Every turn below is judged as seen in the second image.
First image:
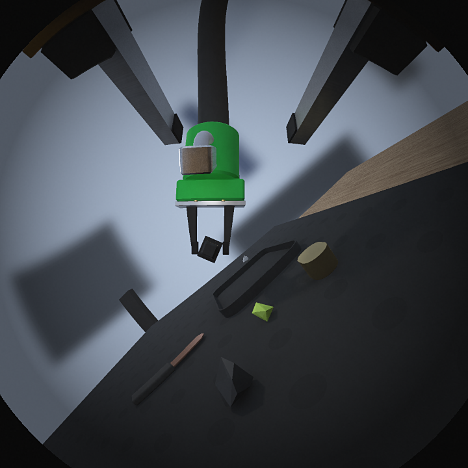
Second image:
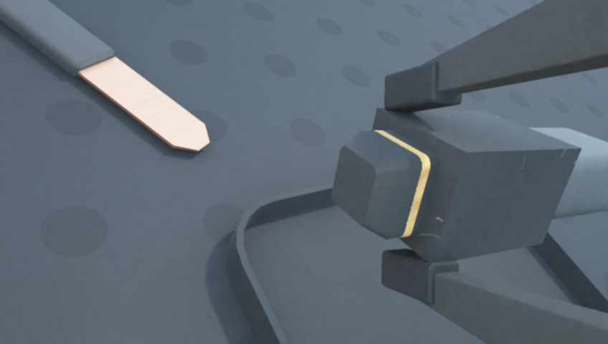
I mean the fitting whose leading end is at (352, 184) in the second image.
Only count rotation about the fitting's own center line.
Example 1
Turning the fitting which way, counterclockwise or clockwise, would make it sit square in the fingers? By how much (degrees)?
counterclockwise, 23°
